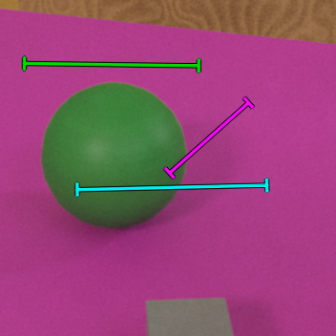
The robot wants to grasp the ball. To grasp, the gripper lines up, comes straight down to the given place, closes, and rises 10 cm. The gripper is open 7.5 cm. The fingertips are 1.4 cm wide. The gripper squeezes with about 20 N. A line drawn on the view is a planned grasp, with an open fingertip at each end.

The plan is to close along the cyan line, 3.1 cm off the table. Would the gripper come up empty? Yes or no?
Yes
